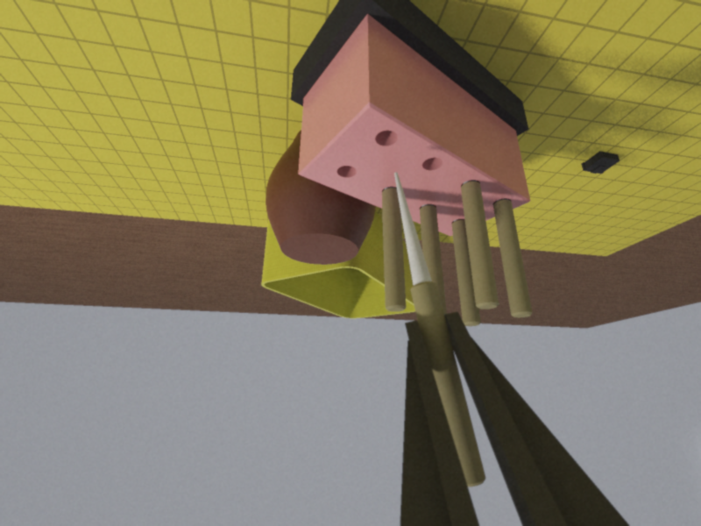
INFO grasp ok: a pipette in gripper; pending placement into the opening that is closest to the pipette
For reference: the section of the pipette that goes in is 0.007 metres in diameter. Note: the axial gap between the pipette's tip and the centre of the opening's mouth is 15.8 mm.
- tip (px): [396, 173]
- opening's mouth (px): [386, 138]
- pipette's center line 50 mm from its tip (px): [423, 285]
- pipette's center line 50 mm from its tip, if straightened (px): [401, 286]
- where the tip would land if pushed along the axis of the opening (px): [394, 142]

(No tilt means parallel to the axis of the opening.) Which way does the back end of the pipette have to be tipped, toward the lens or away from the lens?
Toward the lens

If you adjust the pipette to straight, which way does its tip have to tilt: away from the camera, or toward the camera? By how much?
Away from the camera, 3.3 degrees

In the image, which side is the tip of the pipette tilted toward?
Left

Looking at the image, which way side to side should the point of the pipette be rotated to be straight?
Right

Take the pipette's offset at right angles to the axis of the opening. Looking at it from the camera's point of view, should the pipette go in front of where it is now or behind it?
front
